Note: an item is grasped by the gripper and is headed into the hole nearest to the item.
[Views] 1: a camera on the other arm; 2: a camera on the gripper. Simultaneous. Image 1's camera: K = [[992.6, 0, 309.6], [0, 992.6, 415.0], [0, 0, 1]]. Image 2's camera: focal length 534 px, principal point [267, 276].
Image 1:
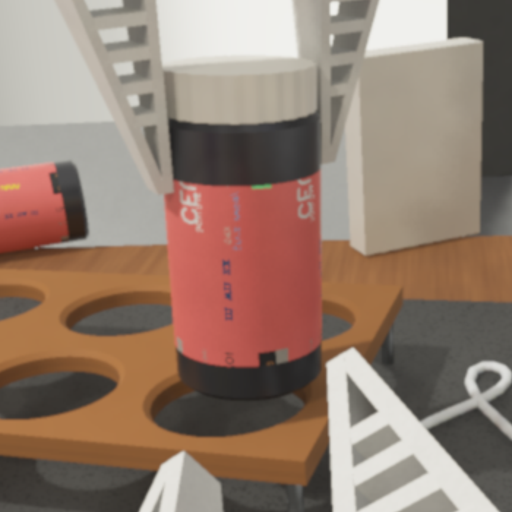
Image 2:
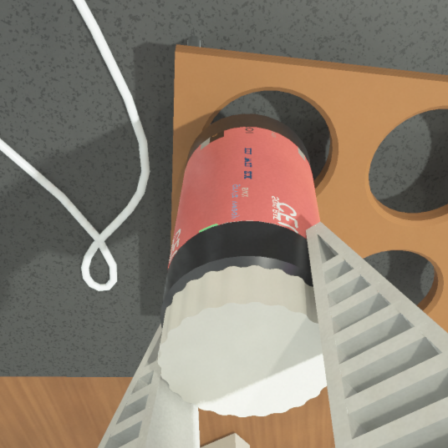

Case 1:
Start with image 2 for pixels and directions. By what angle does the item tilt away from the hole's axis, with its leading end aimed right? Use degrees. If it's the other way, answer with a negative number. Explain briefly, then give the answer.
Leading end at [248, 169]
50 mm back along its center line: [248, 255]
If it were straight, that would be at [256, 251]
The difference has a component of 8.5 px left
At about 3.37 px/mm, that's 8.5 / 3.37 = 2.5 mm
Its tail end leans asin(2.5 / 50) = 3° that way, so its leading end points right
Answer: +3
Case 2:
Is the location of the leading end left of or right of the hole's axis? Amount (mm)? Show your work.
Leading end at [248, 169], hole at [268, 157]
Gap along the axis ≈ 8.1 mm
Pushed straight in, it lands at [247, 159]
Its miss has a component of 21.0 px left
Scale that way ≈ 2.64 px/mm
Offset = 21.0 / 2.64 = 8.0 mm
Answer: Left, 8.0 mm
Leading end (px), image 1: [250, 372]
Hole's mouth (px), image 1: [227, 396]
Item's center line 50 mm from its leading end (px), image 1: [243, 215]
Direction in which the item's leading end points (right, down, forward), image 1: [0.01, 0.89, 0.45]
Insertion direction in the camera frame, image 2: [-0.07, -0.64, 0.77]
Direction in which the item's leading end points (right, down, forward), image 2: [-0.03, -0.66, 0.75]
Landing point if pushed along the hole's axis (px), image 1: [252, 395]
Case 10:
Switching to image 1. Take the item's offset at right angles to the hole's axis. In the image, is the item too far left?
No
